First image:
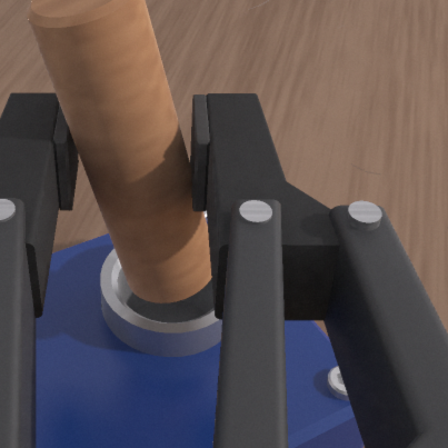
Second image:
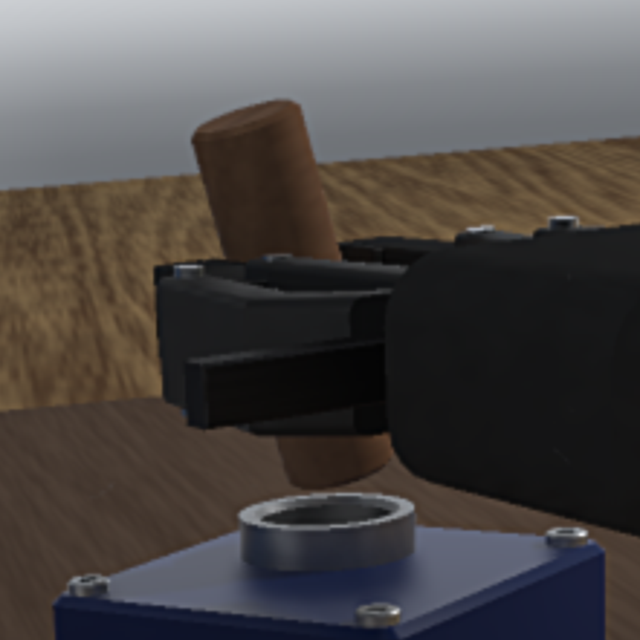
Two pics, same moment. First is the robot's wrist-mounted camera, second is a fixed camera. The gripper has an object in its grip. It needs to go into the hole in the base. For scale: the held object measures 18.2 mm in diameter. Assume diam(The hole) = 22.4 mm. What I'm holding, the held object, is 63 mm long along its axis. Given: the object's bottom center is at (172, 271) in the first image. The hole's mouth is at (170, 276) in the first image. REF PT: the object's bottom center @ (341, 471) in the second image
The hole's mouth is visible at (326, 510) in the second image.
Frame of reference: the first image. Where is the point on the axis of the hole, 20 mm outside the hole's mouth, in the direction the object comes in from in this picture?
(172, 205)

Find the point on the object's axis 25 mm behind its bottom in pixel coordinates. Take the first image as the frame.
(141, 175)

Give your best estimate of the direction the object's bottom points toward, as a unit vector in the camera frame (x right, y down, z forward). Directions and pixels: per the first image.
[0.25, 0.79, 0.56]

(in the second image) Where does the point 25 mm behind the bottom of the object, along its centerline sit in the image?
(303, 333)

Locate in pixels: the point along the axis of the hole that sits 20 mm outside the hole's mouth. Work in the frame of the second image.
(321, 395)

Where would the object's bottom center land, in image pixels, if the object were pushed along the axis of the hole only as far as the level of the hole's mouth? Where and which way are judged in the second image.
(343, 515)

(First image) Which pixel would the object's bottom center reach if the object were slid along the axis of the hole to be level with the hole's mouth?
(171, 297)

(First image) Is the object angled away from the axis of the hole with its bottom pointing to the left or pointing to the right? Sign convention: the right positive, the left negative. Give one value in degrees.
14

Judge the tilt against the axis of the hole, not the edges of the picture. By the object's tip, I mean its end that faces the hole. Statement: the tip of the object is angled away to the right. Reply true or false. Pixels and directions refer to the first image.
true

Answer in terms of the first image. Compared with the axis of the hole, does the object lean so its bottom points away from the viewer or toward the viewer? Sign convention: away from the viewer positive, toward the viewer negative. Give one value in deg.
0

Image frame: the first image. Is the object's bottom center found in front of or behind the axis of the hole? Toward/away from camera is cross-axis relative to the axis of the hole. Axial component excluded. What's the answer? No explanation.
in front
